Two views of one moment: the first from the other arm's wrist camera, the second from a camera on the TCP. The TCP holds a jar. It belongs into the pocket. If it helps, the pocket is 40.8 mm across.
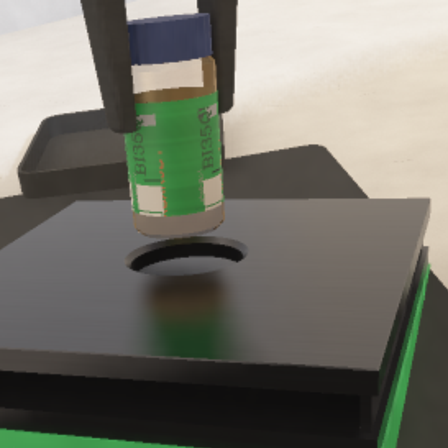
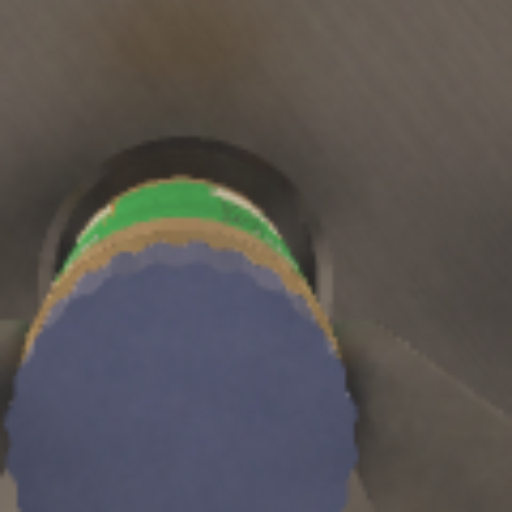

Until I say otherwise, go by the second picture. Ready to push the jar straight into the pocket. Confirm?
Yes. It's lined up and straight, so guide it straight in.
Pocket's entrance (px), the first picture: [186, 254]
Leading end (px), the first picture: [179, 227]
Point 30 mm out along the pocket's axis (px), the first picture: [178, 171]
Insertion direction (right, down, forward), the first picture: [0.10, 0.89, 0.44]
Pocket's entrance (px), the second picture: [185, 284]
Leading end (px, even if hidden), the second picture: [180, 288]
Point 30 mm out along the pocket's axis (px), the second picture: [186, 328]
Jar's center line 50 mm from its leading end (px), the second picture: [181, 381]
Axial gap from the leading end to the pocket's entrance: 10.1 mm
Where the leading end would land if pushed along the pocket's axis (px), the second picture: [180, 275]
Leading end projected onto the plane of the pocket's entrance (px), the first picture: [182, 254]

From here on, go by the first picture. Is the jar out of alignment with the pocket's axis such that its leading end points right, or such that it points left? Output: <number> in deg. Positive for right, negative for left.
0

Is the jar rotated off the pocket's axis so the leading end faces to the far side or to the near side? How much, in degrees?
0°
